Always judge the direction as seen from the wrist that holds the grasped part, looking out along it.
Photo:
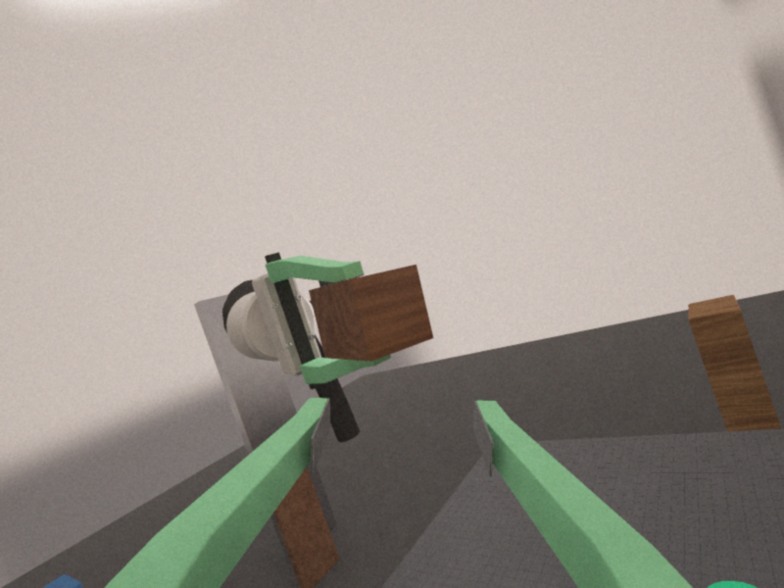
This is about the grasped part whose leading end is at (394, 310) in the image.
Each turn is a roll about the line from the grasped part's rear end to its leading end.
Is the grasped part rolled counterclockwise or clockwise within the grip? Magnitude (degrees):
counterclockwise, 5°
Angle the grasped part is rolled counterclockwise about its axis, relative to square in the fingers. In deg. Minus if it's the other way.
5
